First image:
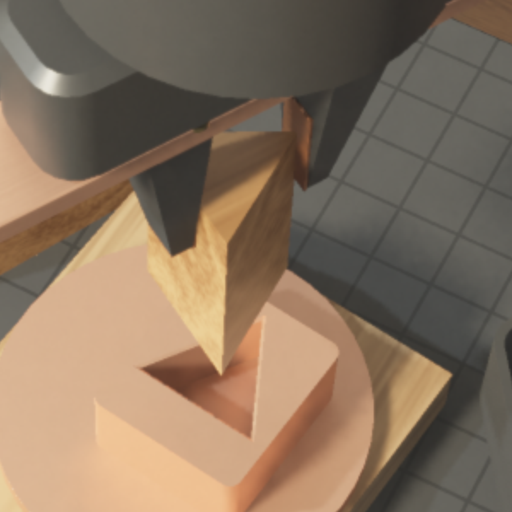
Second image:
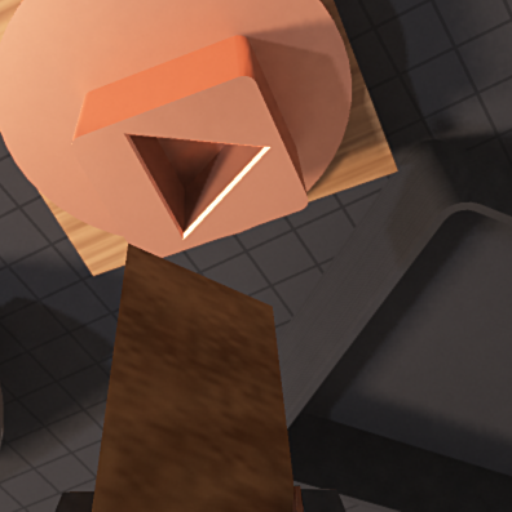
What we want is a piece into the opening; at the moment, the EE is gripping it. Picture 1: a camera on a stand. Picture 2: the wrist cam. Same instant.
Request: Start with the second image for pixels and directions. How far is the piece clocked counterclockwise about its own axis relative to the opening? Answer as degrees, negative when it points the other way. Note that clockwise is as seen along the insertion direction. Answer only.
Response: -23
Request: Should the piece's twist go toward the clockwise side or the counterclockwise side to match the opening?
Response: counterclockwise
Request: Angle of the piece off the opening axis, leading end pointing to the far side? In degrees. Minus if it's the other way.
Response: 0
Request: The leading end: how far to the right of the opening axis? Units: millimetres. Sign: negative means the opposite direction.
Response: -2
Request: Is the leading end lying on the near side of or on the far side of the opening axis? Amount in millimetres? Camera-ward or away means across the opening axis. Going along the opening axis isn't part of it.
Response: 2 mm to the far side
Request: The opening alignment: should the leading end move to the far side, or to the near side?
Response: Near side
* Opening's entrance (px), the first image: [218, 374]
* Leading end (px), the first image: [218, 303]
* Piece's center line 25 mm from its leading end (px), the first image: [221, 243]
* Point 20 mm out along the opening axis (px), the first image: [220, 331]
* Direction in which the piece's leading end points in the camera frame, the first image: [-0.06, 0.52, 0.85]
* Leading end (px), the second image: [178, 306]
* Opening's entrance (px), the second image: [192, 174]
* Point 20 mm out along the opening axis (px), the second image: [192, 233]
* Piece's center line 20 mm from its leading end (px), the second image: [175, 402]
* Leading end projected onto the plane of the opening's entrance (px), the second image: [181, 182]
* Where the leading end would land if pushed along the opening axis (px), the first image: [213, 386]
